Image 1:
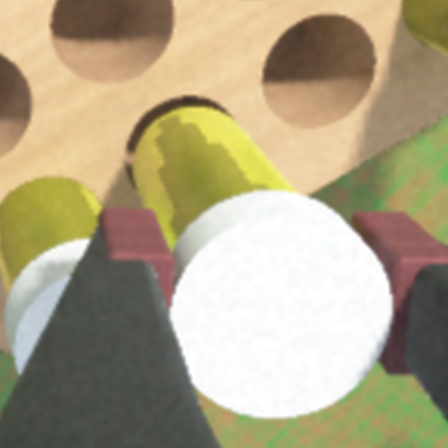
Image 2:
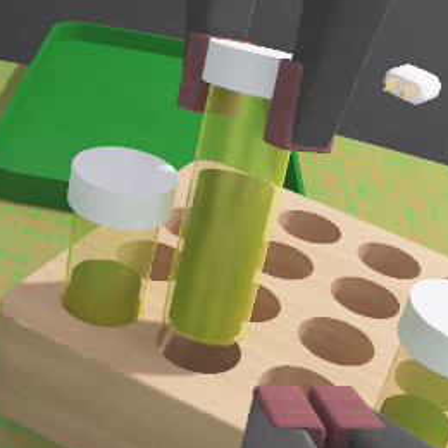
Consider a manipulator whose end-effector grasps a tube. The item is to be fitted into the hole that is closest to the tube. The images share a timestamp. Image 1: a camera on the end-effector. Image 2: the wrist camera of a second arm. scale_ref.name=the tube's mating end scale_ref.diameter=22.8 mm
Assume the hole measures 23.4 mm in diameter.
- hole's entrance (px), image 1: (182,152)
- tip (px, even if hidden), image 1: (192,164)
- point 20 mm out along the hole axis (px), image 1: (217,193)
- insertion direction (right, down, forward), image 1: [-0.18, -0.40, 0.90]
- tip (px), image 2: (202,328)
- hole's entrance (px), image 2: (198,346)
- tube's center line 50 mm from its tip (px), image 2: (244,146)
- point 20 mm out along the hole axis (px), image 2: (214,284)
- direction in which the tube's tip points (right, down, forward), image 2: [-0.18, 0.89, 0.42]
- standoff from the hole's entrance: 6.0 mm
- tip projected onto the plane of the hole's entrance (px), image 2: (198,346)
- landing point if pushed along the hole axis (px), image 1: (182,152)

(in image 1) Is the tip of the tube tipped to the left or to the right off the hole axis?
right

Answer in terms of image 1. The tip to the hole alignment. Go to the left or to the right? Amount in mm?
0.0 mm

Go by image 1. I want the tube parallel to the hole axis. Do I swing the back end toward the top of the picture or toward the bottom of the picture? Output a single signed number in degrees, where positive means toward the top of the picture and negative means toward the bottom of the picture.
-8

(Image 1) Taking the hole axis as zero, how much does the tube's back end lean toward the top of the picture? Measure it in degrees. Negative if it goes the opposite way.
+8
